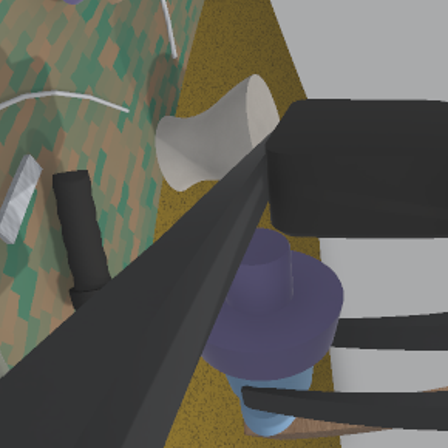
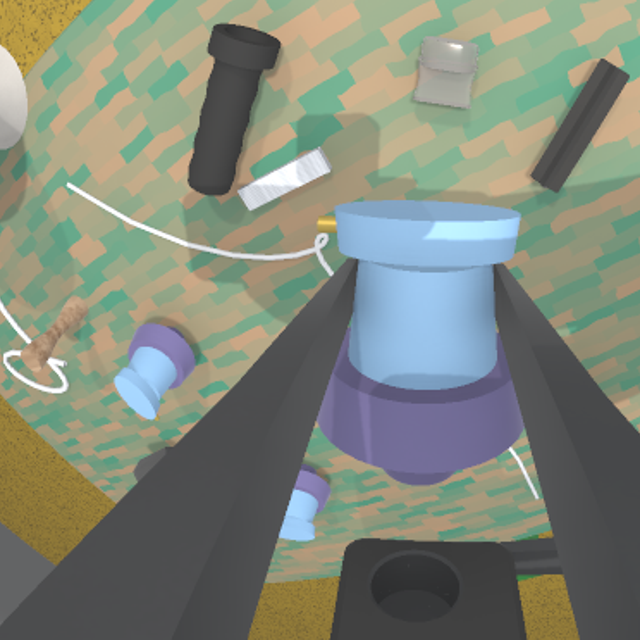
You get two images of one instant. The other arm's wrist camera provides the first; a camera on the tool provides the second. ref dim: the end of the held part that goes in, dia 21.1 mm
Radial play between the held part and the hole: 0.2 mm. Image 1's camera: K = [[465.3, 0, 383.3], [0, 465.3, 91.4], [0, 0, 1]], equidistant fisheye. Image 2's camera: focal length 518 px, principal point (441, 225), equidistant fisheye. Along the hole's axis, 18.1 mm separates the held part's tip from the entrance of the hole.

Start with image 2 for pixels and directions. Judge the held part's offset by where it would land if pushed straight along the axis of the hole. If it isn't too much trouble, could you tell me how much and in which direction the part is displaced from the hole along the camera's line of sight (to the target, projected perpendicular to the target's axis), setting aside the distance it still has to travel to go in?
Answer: 27.5 mm away from the camera

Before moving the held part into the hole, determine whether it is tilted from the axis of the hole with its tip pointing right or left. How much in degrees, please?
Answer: right, 0.4°

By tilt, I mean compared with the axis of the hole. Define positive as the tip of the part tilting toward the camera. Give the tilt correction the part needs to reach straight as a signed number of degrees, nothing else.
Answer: -1.6
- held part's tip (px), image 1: (253, 245)
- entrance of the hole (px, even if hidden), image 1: (349, 191)
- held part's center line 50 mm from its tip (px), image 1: (268, 363)
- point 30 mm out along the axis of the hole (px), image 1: (350, 282)
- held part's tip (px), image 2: (419, 461)
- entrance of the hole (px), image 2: (415, 584)
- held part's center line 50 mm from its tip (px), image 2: (425, 283)
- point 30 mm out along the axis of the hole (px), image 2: (418, 502)
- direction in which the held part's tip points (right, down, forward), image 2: [-0.04, 0.97, 0.22]
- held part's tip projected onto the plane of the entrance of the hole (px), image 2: (417, 508)
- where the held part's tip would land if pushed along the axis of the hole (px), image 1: (247, 188)
